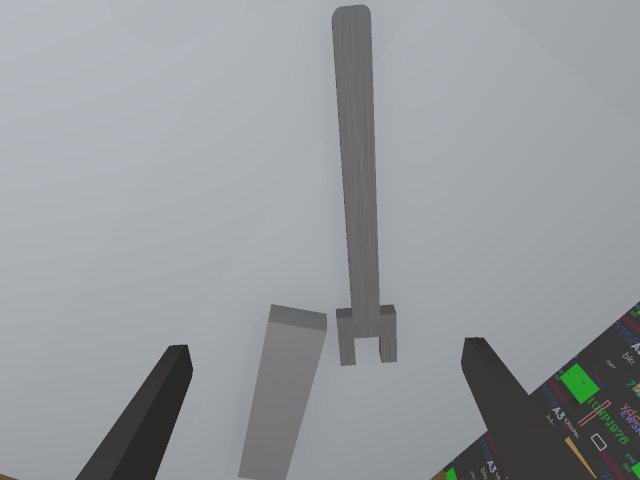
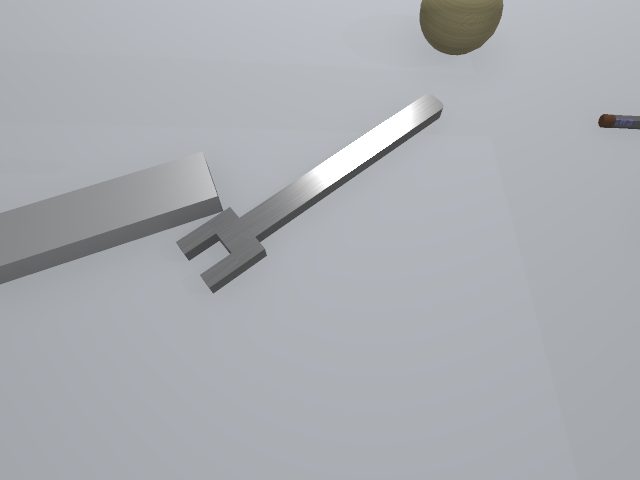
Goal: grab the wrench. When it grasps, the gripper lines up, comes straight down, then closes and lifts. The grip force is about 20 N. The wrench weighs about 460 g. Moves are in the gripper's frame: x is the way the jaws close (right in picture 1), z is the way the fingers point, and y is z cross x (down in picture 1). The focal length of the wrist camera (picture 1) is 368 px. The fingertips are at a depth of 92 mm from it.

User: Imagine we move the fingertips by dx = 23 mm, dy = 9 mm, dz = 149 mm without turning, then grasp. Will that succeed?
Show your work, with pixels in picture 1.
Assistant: Open fingertips: (304, 199) and (413, 196)
Their height above the table: 6 mm
Way in: clear.
The fingers overlap it by 5 mm from their tips.
Width at the pads: 19 mm
Once gripped, the pads press on it head-on.
Weight: about 460 g
Center of mass: (361, 234), 26 mm horizontally from the middle of where it's gripped
The pads can hold that.
Answer: Yes

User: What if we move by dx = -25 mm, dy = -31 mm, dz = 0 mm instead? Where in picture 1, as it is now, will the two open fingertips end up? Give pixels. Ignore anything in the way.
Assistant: (50, 250) and (365, 241)

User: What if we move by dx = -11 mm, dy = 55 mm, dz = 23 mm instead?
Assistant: (205, 428) and (389, 424)

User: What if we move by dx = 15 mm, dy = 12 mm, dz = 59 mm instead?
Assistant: (276, 276) and (443, 272)

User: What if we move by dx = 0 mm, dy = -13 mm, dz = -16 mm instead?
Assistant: (153, 361) and (500, 352)

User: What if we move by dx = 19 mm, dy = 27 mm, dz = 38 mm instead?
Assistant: (286, 339) and (468, 335)

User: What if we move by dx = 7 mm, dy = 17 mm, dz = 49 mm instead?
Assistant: (255, 300) and (429, 296)
